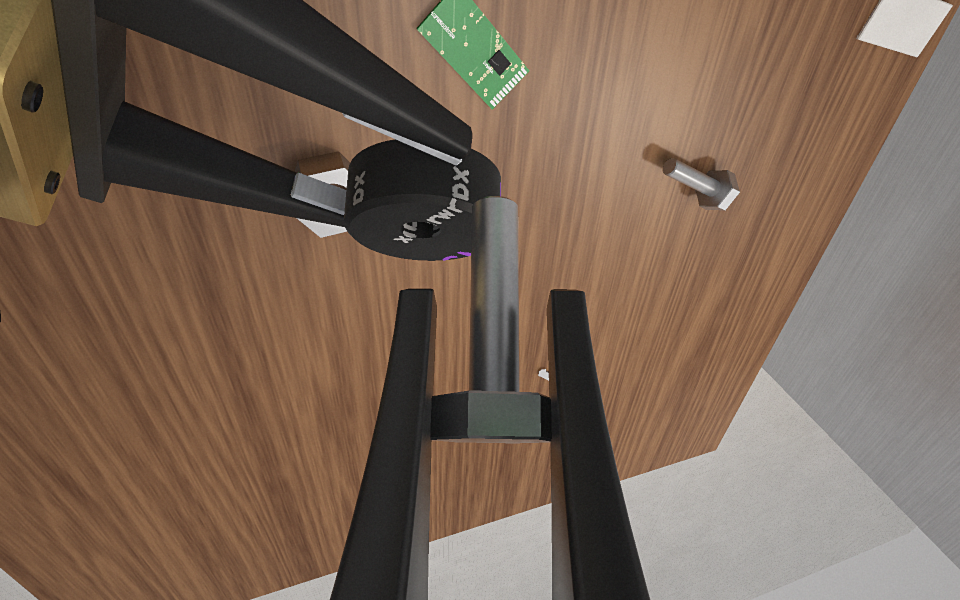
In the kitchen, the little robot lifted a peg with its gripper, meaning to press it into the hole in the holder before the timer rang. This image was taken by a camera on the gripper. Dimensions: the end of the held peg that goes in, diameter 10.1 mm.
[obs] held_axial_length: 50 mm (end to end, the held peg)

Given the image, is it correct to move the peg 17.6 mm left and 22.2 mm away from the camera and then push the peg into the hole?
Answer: Yes. It's already straight, so go ahead.
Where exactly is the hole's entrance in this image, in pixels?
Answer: (420, 230)
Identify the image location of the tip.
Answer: (495, 205)
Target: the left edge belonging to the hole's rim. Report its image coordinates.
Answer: (399, 229)
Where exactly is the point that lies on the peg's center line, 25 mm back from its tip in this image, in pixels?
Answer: (494, 314)
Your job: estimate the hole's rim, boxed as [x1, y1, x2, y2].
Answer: [399, 221, 440, 238]
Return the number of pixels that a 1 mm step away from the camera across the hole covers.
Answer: 1.6
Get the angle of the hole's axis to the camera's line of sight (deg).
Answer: 66.6
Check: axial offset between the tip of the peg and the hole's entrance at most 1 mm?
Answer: no
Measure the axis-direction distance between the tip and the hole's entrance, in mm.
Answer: 3.0
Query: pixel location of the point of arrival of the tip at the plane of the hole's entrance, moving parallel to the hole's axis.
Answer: (495, 192)
